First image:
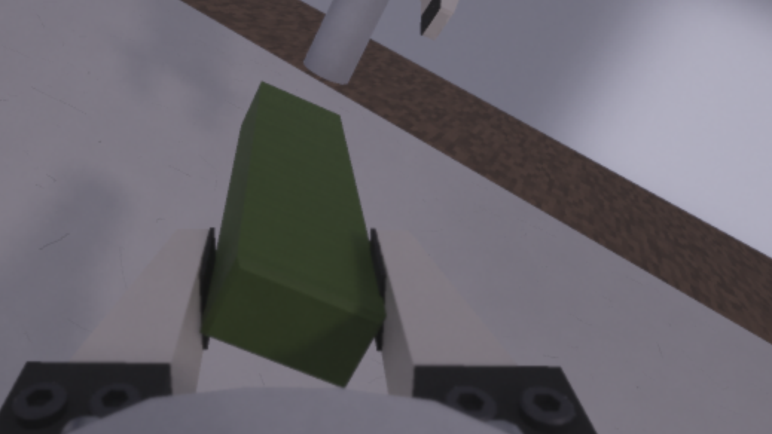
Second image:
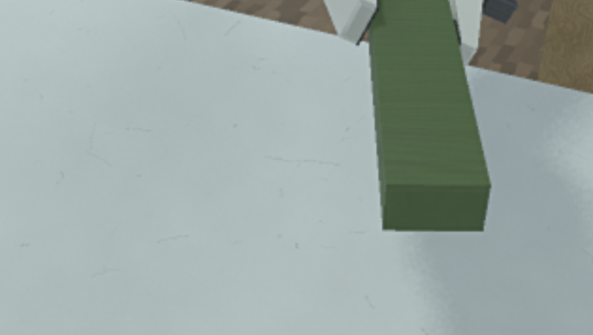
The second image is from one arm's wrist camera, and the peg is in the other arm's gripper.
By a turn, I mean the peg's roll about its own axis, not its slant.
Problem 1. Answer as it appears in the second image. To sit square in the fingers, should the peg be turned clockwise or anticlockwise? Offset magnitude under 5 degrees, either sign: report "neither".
clockwise
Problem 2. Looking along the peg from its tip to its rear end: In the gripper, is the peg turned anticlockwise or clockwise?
anticlockwise
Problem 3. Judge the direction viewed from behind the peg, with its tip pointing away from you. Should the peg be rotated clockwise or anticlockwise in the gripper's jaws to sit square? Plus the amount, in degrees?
anticlockwise, 24 degrees
